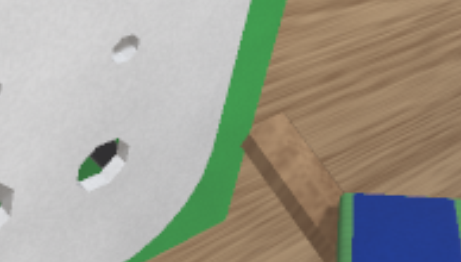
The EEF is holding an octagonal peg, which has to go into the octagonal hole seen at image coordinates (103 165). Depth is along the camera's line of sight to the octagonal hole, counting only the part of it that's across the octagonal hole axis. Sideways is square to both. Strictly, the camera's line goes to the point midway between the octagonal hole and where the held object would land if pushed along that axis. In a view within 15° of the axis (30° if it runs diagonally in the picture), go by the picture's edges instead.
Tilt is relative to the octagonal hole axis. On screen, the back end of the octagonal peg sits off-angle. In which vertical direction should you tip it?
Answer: Up
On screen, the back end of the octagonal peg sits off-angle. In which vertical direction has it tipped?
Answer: Down
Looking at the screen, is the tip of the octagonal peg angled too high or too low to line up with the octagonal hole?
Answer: Too high
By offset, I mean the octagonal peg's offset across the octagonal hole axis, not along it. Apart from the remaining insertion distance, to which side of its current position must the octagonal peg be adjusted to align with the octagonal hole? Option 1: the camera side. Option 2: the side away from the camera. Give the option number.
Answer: 1
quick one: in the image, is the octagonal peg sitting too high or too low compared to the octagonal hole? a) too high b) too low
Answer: a
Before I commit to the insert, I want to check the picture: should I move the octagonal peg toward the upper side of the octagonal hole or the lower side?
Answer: Move it toward the lower side in the picture.
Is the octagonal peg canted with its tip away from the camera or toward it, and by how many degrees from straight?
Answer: Tip toward the camera, 12.7°
